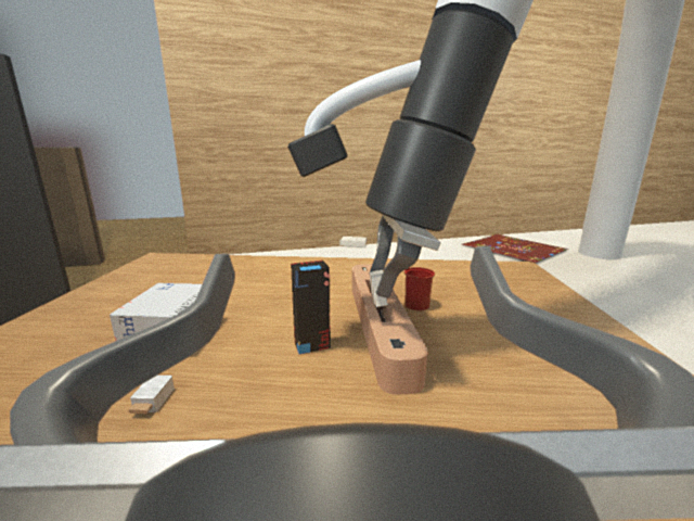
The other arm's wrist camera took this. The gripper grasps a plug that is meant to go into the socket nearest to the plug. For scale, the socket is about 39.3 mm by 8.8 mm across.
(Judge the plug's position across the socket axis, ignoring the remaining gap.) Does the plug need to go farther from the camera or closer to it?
Farther from the camera, by 8 mm.
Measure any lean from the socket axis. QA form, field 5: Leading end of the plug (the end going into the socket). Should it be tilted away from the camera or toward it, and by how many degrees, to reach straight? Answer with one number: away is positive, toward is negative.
19°
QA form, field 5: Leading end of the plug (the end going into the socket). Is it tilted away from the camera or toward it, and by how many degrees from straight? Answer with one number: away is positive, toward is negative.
-19°
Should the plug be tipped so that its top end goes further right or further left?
right
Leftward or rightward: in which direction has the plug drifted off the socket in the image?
Leftward
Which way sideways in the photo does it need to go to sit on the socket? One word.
right
